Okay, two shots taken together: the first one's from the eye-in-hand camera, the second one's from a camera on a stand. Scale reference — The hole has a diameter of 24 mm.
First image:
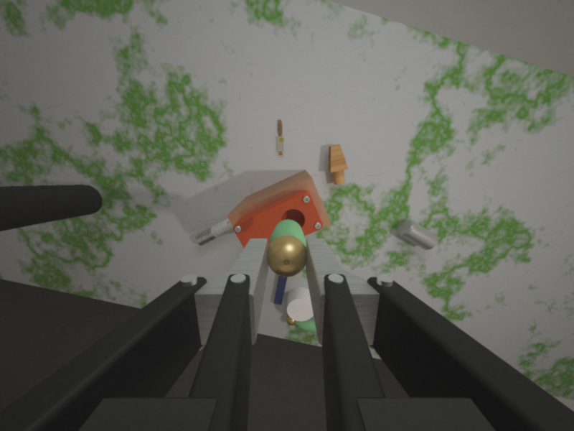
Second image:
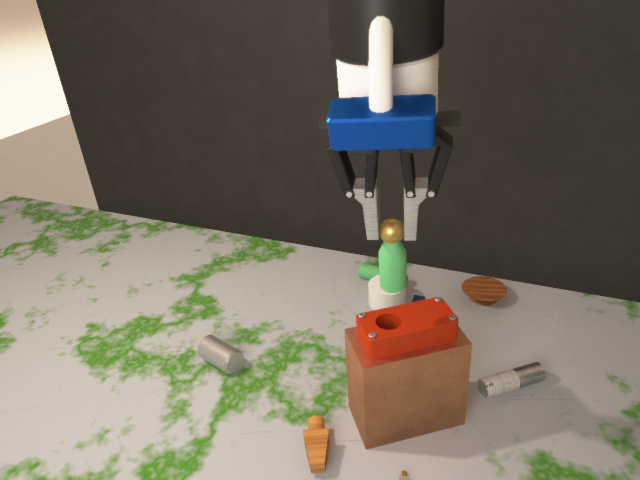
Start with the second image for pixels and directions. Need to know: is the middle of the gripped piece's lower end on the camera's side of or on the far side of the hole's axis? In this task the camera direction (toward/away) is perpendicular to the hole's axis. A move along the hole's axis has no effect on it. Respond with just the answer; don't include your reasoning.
Camera's side
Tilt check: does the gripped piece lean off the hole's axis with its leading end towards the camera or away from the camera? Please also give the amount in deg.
Away, 12°
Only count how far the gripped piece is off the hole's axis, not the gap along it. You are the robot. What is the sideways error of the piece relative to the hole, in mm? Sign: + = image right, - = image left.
+4.3 mm
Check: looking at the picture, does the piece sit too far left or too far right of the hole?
Too far right
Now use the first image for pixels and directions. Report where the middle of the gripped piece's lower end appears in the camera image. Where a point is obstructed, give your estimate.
(288, 233)
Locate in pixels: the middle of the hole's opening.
(293, 220)
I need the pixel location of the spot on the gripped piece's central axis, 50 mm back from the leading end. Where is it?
(287, 250)
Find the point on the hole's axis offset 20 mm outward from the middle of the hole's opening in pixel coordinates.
(293, 227)
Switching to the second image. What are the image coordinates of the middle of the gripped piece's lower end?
(393, 283)
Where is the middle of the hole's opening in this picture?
(388, 321)
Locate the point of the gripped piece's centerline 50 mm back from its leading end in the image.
(392, 240)
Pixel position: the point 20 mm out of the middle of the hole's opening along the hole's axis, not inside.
(388, 303)
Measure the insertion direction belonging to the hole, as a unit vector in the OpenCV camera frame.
[0.07, 0.87, 0.49]
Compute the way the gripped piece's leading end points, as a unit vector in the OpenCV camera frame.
[0.11, 0.75, 0.66]
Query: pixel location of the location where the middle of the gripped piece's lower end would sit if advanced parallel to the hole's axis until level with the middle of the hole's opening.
(393, 324)
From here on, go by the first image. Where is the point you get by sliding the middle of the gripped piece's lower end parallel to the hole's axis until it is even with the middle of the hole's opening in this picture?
(288, 216)
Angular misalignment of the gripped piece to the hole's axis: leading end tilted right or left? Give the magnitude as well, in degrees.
0°
